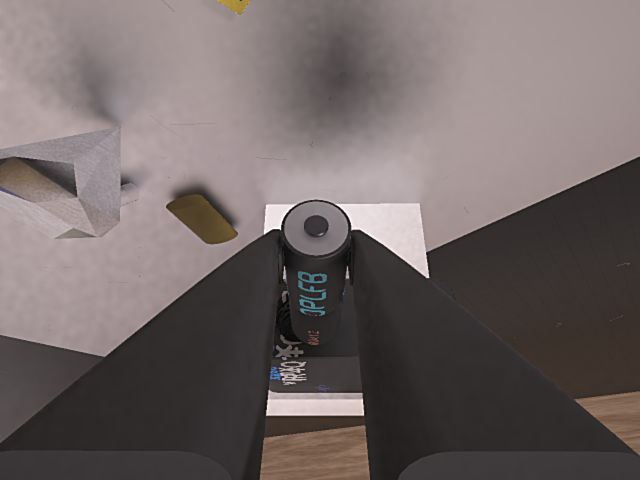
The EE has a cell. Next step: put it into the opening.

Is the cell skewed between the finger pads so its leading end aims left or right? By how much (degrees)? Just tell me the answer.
0°
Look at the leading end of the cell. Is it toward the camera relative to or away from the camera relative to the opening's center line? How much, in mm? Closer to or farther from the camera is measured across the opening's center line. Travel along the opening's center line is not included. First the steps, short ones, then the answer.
Leading end at (315, 321), opening at (299, 316)
Gap along the axis ≈ 1.4 mm
Pushed straight in, it lands at (315, 323)
Its miss has a component of 8.0 px toward the camera
Scale that way ≈ 2.49 px/mm
Offset = 8.0 / 2.49 = 3.2 mm
Answer: toward, 3.2 mm
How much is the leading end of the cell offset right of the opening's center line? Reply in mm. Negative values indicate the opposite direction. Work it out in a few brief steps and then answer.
Leading end at (315, 321), opening at (299, 316)
Gap along the axis ≈ 1.4 mm
Pushed straight in, it lands at (315, 323)
Its miss has a component of 15.4 px right
Scale that way ≈ 2.65 px/mm
Offset = 15.4 / 2.65 = 5.8 mm
Answer: 5.8
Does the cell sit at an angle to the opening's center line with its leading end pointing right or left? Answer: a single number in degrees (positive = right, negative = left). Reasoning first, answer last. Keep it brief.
Leading end at (315, 321)
50 mm back along its center line: (316, 256)
If it were straight, that would be at (311, 256)
The difference has a component of 4.4 px right
At about 3.52 px/mm, that's 4.4 / 3.52 = 1.2 mm
Its tail end leans asin(1.2 / 50) = 1° that way, so its leading end points left
Answer: -1
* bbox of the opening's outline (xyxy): [275, 294, 324, 340]
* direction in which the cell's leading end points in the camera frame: [-0.01, 0.52, 0.85]
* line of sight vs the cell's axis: 22°
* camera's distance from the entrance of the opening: 18.3 cm
